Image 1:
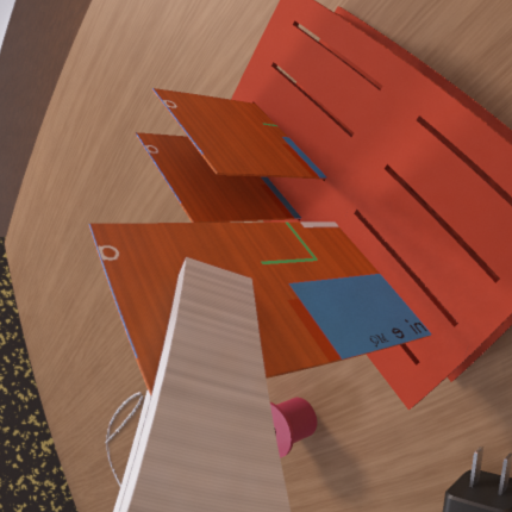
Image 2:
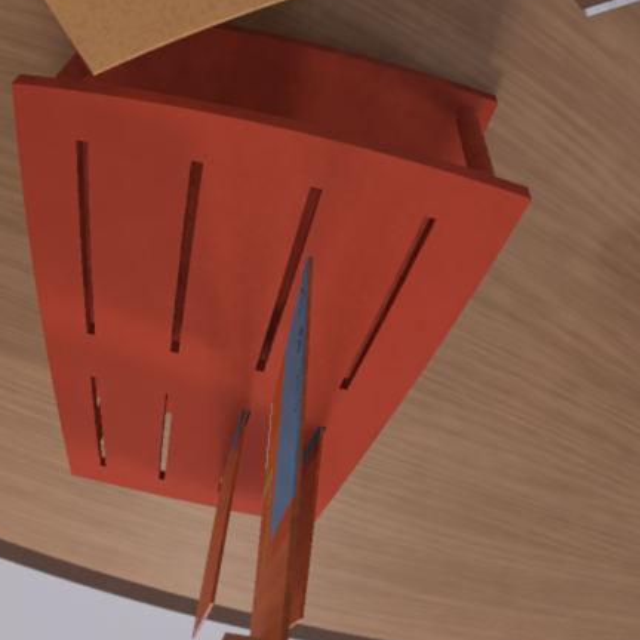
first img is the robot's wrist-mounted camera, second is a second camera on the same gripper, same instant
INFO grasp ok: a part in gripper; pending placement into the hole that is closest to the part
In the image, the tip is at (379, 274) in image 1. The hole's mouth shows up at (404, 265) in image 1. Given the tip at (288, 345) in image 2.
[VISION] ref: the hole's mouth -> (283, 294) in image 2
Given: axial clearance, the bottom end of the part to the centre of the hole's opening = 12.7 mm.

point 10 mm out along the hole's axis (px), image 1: (388, 268)
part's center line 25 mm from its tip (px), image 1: (322, 280)
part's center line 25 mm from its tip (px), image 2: (278, 471)
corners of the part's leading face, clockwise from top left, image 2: (305, 260), (311, 261), (276, 403), (272, 403)
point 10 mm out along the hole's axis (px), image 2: (277, 332)
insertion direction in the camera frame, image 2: [0.15, -0.79, 0.59]
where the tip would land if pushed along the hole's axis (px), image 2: (294, 296)
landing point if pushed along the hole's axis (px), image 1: (400, 269)
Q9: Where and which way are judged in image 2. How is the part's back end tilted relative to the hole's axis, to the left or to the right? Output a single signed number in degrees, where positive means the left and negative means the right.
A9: -3.1
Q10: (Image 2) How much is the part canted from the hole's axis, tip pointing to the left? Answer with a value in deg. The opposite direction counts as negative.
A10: 3.1
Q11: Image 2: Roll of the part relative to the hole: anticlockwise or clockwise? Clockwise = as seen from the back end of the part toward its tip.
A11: anticlockwise
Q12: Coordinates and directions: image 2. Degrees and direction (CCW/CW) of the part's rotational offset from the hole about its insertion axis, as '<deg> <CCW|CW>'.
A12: 4.6 CCW
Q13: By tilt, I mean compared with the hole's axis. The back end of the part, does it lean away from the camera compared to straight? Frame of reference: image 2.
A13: Yes
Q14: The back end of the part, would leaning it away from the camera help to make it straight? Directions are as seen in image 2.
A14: No
